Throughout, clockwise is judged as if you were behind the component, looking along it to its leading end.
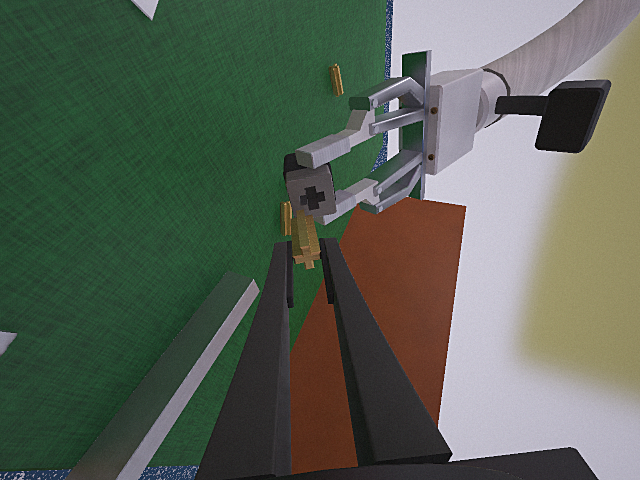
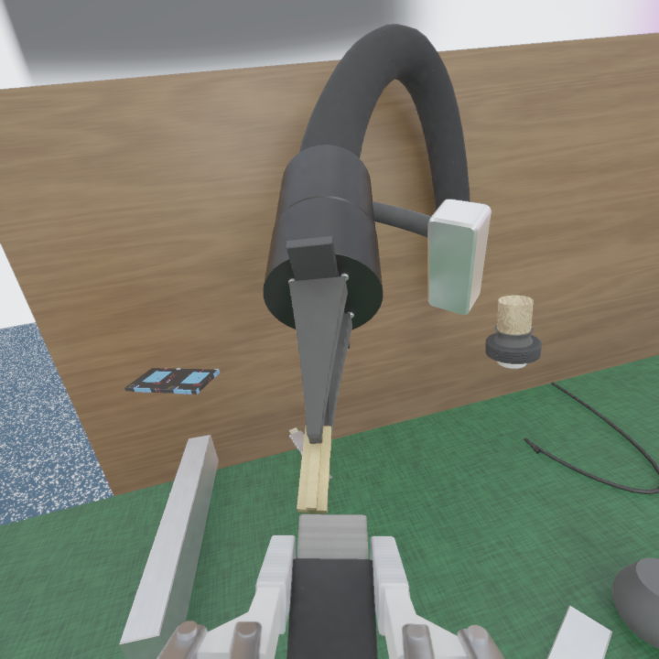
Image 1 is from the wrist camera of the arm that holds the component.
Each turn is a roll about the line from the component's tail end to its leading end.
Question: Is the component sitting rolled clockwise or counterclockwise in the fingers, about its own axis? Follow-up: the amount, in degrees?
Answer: 6° counterclockwise

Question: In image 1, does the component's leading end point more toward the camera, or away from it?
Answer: away
